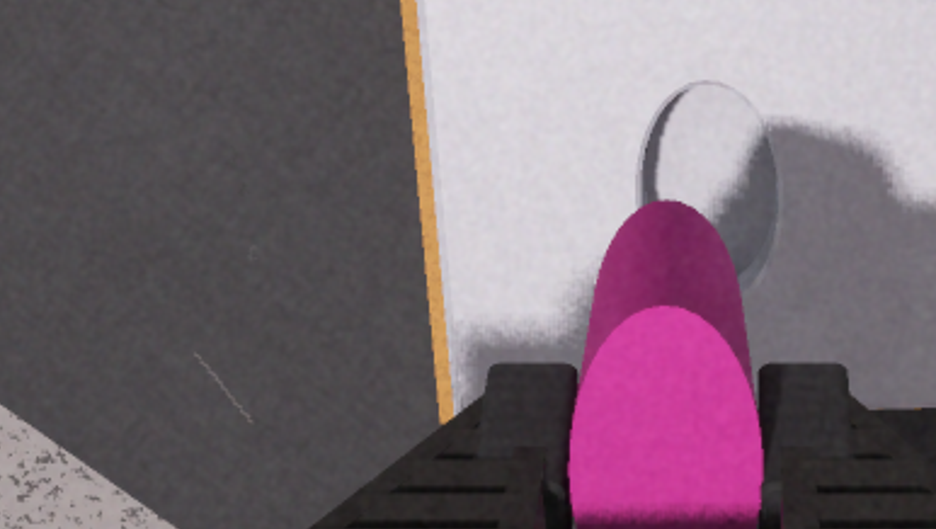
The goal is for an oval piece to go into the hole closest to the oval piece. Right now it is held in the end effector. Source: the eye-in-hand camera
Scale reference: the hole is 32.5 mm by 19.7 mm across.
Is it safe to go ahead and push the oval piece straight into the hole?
No. Tilt the oval piece's tail end 2 degrees away from the camera, pivoting on its leading end. Roll it 2 degrees counterclockwise, as seen from its tail end. Shift the oval piece 4 mm right and 2 mm away from the camera. Then push it straight in.

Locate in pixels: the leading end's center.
(667, 333)

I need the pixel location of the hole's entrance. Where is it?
(709, 197)

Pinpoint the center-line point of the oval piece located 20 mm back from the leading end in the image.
(667, 402)

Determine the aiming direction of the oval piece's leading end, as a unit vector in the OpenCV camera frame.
[-0.04, -0.24, 0.97]

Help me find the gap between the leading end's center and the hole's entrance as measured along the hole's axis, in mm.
61
